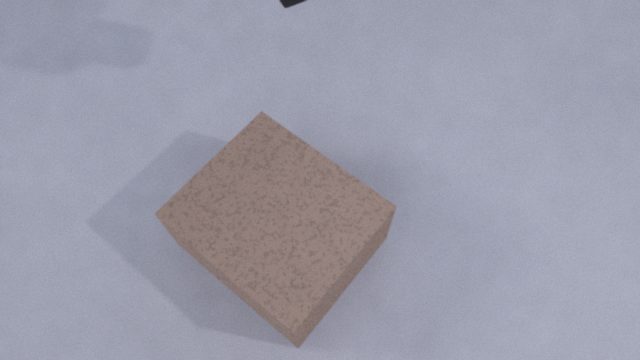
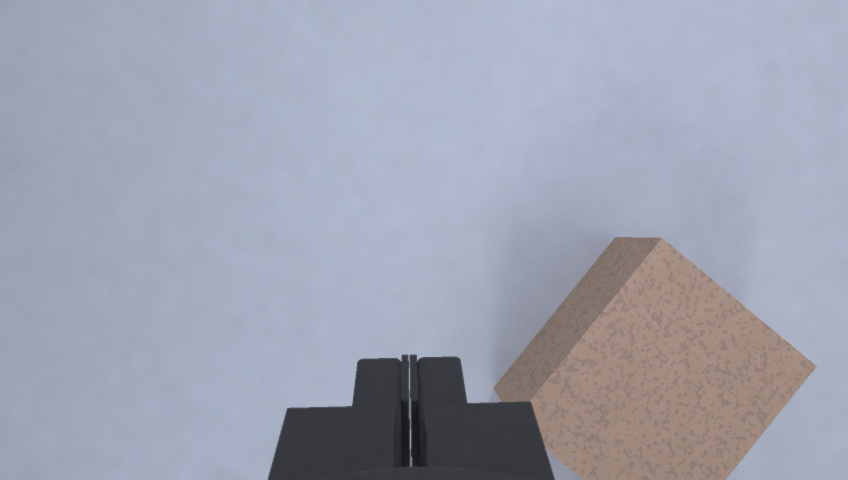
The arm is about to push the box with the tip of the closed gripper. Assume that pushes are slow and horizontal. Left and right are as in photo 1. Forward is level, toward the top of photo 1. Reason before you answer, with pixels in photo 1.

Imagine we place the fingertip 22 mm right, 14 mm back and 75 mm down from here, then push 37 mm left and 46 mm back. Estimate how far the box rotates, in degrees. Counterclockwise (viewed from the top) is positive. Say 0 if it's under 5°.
Center of mass: (279, 227)
Path: (354, 113) to (281, 191)
Looking along the push, its line passes 15 mm right of the center of mass.
Pushing on the right turns it counterclockwise.
Answer: 41
